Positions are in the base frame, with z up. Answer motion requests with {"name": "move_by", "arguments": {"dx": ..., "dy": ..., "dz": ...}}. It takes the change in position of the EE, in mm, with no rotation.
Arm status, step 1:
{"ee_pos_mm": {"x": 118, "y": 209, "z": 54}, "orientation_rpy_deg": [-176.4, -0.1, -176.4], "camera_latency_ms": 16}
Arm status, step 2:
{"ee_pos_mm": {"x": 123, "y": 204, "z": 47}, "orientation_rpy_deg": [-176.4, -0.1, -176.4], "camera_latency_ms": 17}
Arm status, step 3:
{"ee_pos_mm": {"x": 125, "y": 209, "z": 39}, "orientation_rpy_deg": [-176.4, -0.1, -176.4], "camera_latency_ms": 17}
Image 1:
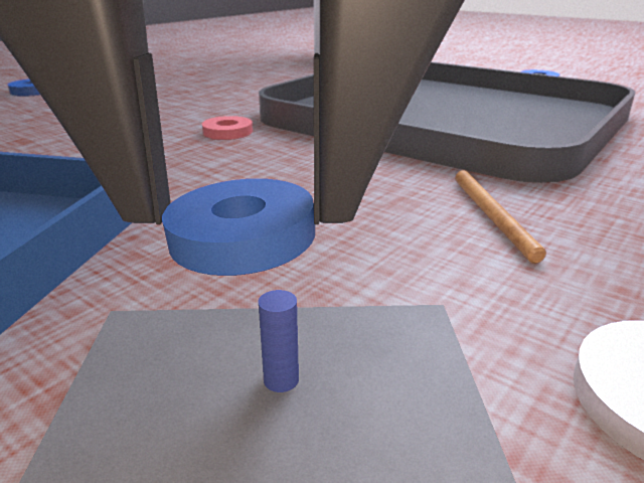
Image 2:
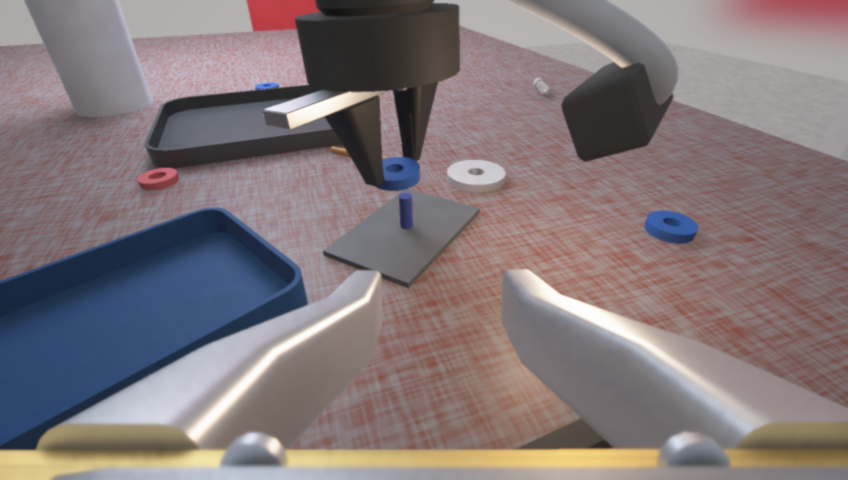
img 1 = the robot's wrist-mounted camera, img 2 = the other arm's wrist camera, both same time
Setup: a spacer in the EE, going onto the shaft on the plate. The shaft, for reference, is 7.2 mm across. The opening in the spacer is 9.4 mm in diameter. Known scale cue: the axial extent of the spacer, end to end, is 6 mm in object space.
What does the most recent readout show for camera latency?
17 ms

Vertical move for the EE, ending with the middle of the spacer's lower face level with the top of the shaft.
{"name": "move_by", "arguments": {"dx": 0, "dy": 0, "dz": -12}}

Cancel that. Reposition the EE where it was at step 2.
{"name": "move_by", "arguments": {"dx": -2, "dy": -5, "dz": 8}}
